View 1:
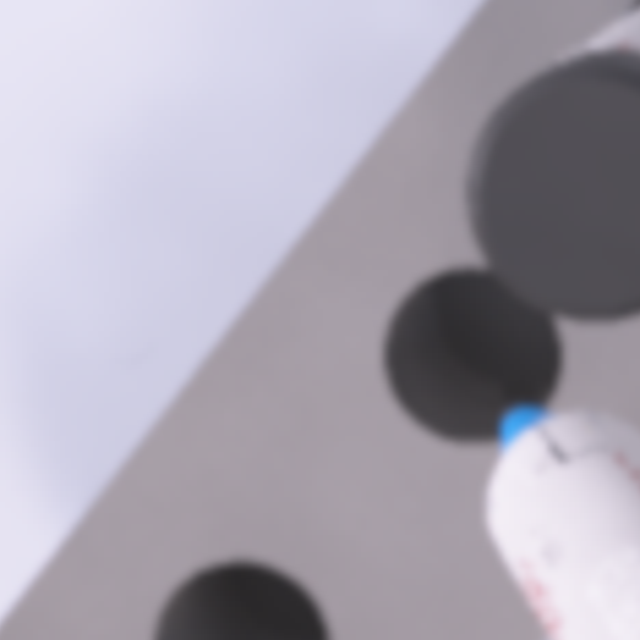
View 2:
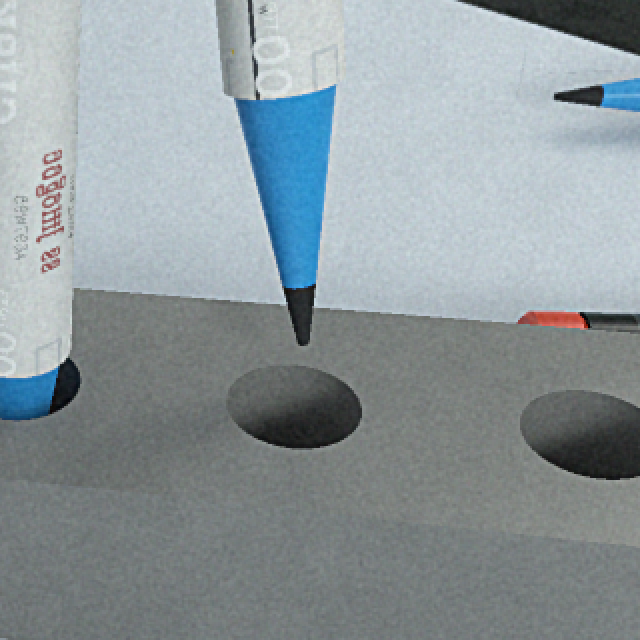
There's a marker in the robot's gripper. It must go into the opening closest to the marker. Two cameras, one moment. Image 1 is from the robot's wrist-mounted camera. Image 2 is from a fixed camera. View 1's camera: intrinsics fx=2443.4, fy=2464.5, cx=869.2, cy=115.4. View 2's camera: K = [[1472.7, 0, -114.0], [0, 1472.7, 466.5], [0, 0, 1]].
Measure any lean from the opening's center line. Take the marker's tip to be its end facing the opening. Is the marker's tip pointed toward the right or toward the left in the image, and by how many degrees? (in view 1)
Toward the left, 17.2°

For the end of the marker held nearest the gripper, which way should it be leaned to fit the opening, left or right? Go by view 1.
left

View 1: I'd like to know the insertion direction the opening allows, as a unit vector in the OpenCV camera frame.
[0.00, -0.10, 0.99]

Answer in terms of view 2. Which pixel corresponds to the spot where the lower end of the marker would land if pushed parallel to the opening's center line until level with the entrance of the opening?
(298,377)

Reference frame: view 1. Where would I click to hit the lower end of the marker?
(511,411)

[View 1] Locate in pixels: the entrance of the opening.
(473,356)

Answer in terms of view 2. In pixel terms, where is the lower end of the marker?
(303,343)

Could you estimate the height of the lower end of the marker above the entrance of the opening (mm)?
6.2 mm

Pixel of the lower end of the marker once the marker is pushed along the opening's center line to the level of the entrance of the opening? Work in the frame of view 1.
(519,398)

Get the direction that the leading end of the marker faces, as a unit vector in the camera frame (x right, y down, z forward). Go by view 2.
[0.19, 0.88, 0.43]

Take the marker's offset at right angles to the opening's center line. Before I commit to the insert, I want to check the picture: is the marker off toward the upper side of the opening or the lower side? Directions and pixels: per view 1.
It's off toward the lower side in the picture.

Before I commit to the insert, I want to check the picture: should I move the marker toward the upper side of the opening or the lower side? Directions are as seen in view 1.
Move it toward the upper side in the picture.

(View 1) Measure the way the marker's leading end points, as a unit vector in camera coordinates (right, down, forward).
[-0.30, -0.09, 0.95]

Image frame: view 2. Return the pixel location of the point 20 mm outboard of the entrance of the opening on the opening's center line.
(312,290)

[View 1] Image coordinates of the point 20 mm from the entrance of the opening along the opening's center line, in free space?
(439,397)

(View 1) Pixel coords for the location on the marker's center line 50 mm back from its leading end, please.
(606,537)

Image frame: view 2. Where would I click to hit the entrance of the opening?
(293,405)
